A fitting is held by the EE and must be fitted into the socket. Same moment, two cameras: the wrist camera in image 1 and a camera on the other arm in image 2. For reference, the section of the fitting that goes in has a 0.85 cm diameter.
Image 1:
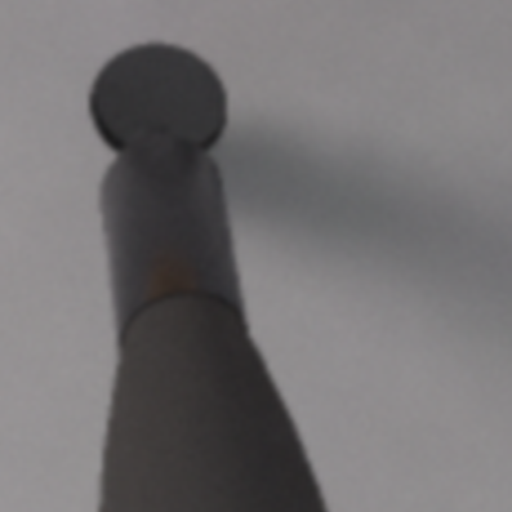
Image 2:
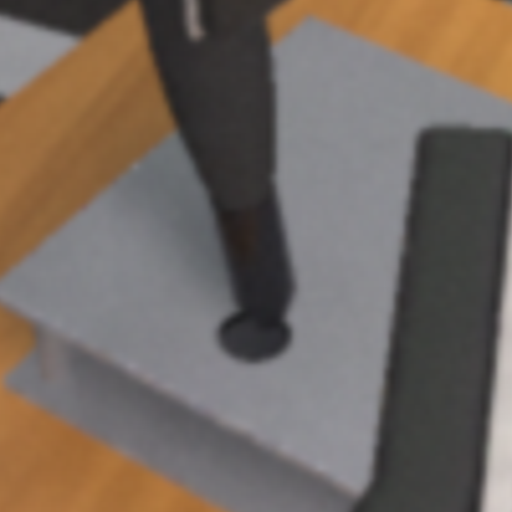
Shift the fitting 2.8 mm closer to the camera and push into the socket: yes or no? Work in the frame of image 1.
No. Tilt the fitting's rear end 10.8° left, pivoting on its leading end. Then make that move, and slide it straight in.

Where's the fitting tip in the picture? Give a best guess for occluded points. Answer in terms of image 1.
[154, 149]

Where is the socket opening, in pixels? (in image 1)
[158, 107]

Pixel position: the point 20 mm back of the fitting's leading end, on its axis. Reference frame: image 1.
[183, 340]

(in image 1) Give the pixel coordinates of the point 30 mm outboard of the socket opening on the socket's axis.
[109, 410]

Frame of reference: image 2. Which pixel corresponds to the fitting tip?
[270, 319]

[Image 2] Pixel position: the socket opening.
[254, 335]

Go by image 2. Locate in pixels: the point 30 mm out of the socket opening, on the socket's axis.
[246, 158]

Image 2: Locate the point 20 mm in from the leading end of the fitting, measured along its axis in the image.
[243, 193]

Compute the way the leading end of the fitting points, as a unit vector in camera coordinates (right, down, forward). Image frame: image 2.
[0.15, 0.78, 0.61]

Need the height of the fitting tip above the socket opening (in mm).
0.9

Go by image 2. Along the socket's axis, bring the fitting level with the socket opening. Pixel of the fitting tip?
[270, 324]

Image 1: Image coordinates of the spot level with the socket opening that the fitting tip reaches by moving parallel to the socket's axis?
[155, 142]
